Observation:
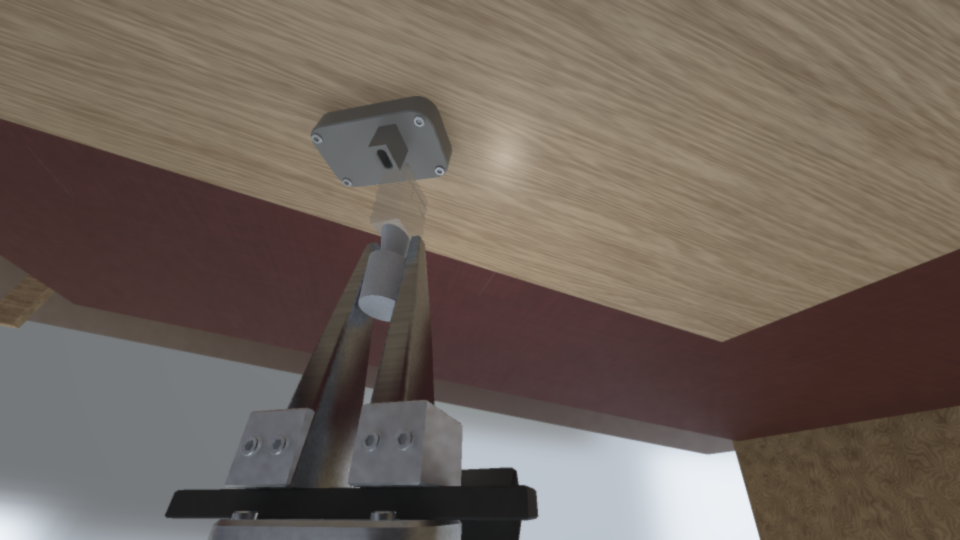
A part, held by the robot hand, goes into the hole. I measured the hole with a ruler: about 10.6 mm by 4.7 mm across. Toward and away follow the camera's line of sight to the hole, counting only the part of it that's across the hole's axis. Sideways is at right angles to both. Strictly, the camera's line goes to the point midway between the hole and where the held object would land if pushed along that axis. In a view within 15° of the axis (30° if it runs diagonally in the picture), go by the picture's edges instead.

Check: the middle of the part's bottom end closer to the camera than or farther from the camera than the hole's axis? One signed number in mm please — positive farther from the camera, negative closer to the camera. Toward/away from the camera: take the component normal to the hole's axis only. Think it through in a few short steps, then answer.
Leading end at (408, 170), hole at (384, 159)
Gap along the axis ≈ 6.4 mm
Pushed straight in, it lands at (412, 161)
Its miss has a component of 10.5 px closer to the camera
Scale that way ≈ 1.59 px/mm
Offset = 10.5 / 1.59 = 6.6 mm
Final answer: -6.6

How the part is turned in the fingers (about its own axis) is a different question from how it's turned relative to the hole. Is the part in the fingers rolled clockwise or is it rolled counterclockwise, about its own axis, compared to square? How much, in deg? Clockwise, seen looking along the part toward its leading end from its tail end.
Counterclockwise, 2°

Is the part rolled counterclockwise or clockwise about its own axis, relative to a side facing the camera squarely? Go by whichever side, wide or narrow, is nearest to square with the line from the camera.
Counterclockwise

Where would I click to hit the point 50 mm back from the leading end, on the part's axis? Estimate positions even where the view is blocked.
(392, 257)

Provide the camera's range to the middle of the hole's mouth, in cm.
17.7 cm

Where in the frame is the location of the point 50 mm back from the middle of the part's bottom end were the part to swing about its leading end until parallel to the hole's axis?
(376, 255)

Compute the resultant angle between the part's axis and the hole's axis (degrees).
7°
